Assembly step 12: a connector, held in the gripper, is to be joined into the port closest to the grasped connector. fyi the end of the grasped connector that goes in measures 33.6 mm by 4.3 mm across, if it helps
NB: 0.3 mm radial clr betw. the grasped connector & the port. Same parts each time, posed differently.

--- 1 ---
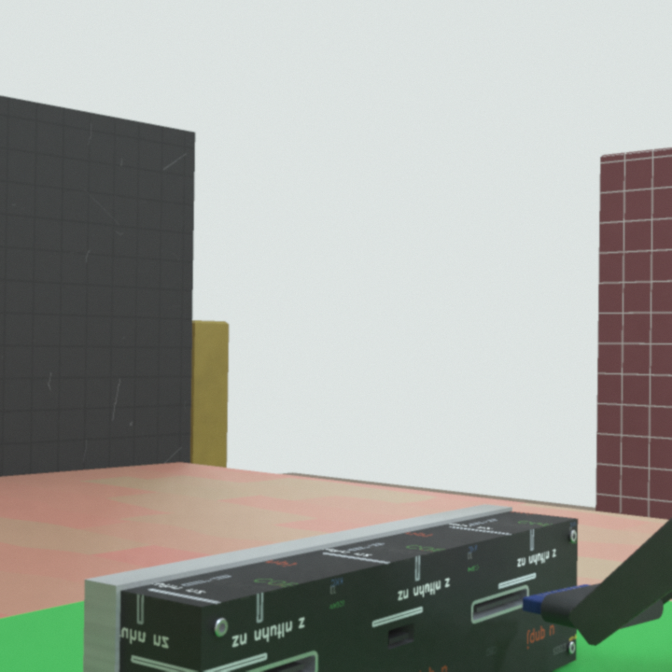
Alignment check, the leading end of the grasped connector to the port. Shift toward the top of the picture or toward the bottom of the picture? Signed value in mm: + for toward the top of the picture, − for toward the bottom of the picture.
-5

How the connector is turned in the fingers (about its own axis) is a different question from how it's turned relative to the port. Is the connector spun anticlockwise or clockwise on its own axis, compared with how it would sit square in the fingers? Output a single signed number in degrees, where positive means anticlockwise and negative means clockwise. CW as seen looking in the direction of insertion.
0

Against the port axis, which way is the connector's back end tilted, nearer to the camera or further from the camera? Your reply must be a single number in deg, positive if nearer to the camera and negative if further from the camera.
9

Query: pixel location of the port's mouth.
(500, 603)

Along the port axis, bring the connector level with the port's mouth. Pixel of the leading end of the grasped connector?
(517, 591)

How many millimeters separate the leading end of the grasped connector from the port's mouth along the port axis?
13 mm

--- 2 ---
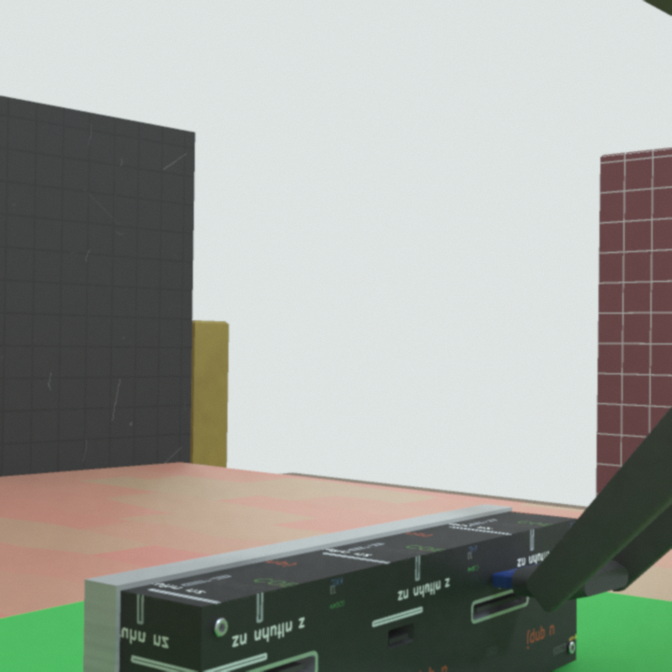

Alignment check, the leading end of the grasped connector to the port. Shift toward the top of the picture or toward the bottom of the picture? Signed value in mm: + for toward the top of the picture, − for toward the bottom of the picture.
-10

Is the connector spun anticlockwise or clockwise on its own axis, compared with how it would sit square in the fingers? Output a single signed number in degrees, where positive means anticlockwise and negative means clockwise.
0

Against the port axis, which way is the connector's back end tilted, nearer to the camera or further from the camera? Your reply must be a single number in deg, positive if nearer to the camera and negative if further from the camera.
5

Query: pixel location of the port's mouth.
(500, 603)

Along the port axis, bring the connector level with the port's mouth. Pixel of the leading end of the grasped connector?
(517, 572)

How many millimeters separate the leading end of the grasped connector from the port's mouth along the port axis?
2 mm

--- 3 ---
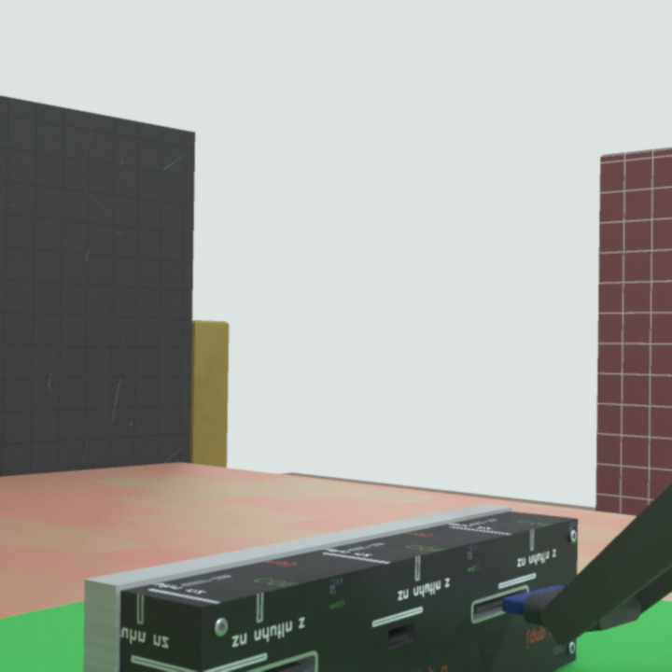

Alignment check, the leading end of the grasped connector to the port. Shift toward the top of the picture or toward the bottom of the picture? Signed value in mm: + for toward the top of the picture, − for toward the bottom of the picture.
-3

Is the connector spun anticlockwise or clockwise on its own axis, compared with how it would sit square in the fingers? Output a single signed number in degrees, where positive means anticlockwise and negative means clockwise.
-1

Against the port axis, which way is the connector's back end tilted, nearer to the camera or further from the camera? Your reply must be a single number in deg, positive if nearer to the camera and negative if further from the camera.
2

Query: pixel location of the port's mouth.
(500, 603)

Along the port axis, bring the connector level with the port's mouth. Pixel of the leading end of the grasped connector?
(503, 593)

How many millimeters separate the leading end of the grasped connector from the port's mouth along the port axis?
10 mm

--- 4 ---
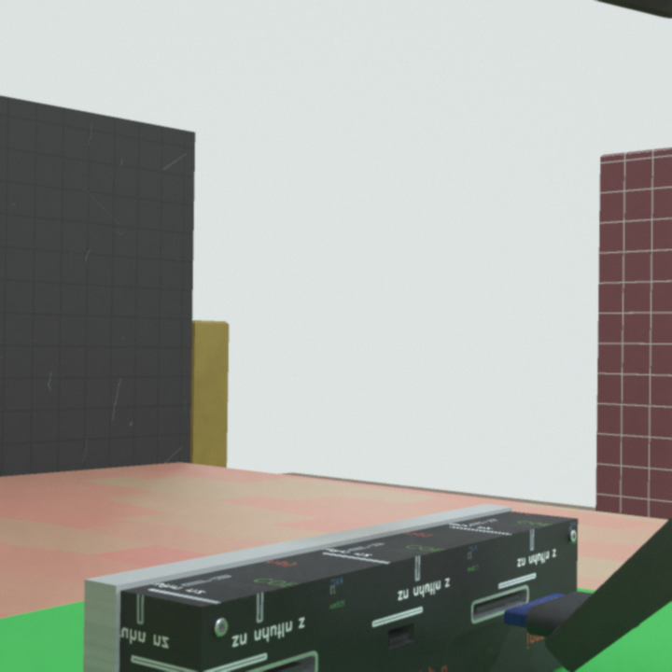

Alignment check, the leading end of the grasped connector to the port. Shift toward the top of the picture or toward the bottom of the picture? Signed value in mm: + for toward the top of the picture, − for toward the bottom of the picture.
0

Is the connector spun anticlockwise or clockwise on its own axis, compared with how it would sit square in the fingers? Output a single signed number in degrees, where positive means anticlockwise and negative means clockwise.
-15

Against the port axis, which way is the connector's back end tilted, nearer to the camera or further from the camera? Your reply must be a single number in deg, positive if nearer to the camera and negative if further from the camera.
0

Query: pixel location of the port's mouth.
(500, 603)

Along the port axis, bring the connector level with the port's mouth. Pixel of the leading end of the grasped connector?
(501, 603)

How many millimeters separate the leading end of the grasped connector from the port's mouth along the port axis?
10 mm

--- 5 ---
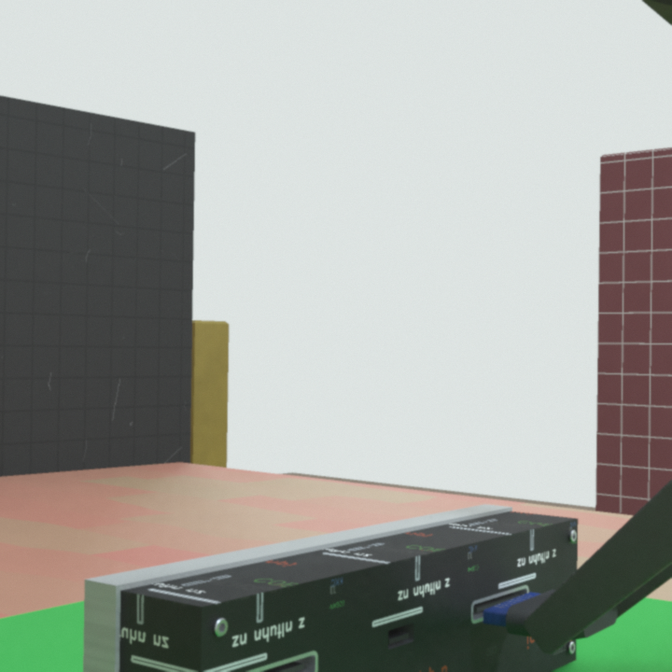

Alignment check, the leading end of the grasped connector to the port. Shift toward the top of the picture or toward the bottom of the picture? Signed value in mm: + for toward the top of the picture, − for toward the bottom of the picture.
1

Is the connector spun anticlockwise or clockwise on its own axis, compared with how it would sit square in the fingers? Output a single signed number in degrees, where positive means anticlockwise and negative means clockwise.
0

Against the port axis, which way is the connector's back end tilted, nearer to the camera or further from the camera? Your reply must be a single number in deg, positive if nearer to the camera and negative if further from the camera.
-3

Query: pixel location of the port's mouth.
(500, 603)

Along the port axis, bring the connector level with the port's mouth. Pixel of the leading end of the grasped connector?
(496, 605)

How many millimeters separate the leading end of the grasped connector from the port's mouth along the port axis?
4 mm

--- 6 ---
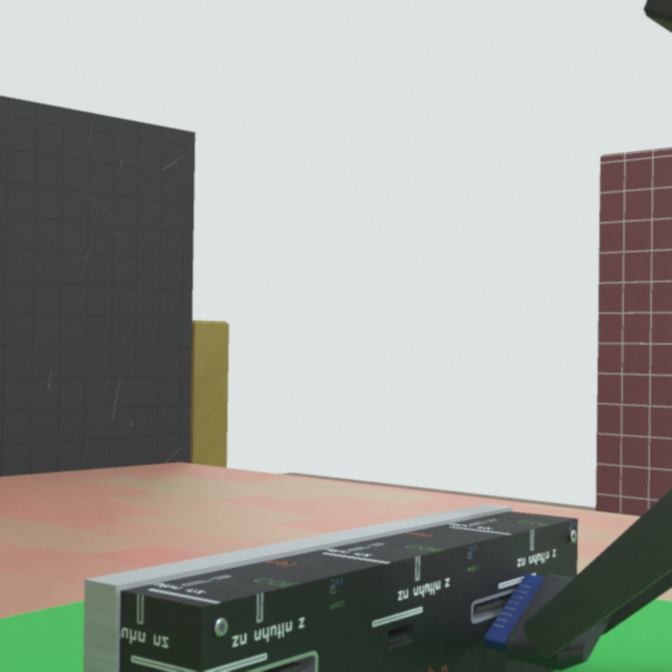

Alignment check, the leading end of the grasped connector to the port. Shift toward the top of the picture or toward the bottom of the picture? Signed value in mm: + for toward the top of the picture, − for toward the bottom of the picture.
2

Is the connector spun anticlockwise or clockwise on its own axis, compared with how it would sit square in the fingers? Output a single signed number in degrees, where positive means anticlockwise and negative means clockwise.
28

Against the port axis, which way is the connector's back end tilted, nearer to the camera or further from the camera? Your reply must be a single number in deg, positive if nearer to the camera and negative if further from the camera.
-5

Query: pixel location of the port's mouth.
(500, 603)

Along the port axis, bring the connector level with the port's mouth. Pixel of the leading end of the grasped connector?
(503, 609)

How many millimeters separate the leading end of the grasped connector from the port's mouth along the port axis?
1 mm
